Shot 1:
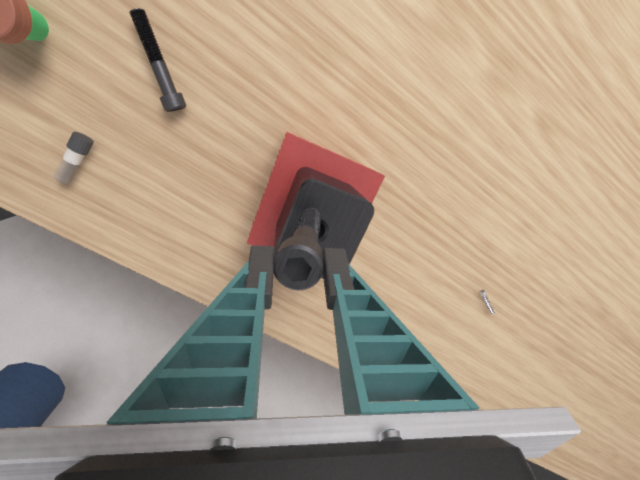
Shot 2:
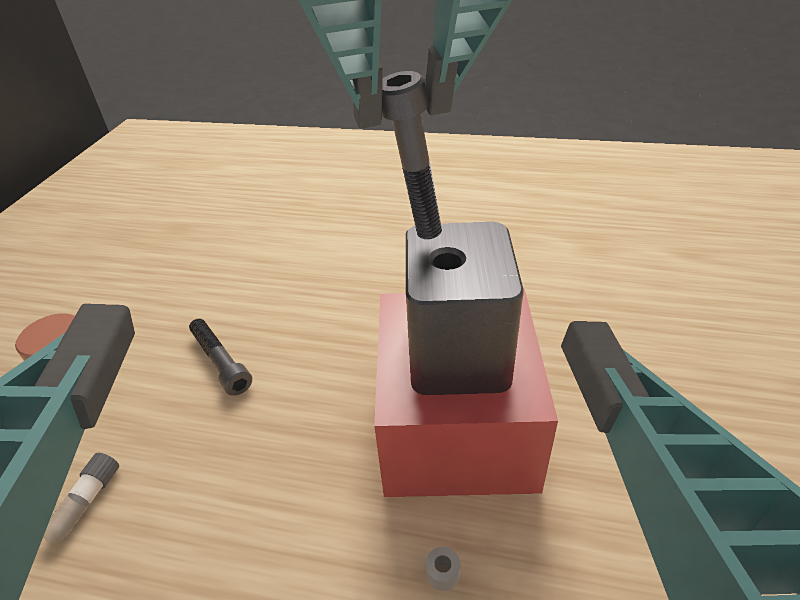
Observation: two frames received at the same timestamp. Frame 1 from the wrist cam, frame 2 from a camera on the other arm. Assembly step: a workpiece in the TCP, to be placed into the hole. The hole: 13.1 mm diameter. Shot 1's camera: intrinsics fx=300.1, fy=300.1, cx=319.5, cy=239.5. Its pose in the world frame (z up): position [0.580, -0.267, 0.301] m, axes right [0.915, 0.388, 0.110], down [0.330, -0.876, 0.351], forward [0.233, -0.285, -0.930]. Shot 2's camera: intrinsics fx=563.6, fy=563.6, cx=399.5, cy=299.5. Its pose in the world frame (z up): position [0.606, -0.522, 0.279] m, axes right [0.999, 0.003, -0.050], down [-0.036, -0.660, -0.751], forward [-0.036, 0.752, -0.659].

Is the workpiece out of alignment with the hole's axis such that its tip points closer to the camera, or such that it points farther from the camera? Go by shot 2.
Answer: farther

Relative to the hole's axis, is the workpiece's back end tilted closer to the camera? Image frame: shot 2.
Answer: yes

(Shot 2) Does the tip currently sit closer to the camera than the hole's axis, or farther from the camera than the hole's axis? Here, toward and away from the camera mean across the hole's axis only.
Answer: farther

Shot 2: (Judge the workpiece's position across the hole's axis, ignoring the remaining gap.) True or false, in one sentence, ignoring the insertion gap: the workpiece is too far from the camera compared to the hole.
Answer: True, it is too far from the camera.

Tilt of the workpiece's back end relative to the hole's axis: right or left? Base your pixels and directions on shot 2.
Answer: left

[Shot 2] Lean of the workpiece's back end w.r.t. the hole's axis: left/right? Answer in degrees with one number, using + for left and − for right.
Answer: +8

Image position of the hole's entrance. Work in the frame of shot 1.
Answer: (315, 230)

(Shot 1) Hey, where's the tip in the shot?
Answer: (311, 217)

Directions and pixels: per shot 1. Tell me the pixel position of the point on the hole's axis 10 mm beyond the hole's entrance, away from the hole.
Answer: (317, 236)

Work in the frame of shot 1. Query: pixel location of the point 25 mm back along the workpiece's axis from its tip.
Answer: (307, 230)

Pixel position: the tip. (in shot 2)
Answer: (429, 231)

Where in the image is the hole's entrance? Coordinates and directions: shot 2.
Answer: (447, 258)

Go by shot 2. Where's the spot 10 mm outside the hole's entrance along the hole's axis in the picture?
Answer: (447, 240)

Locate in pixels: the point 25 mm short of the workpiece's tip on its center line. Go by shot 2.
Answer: (420, 185)

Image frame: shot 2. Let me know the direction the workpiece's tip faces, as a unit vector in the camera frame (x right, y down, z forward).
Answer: [0.20, 0.71, 0.68]

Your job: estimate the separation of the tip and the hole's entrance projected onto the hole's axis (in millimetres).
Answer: 8.3

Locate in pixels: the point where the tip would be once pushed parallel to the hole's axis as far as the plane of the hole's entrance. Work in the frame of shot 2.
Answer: (429, 246)

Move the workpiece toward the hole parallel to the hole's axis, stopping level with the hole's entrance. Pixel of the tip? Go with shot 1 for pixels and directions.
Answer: (309, 213)

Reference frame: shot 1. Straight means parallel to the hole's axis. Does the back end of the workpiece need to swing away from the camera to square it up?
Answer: Yes

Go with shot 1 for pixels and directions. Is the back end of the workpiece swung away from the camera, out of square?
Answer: No
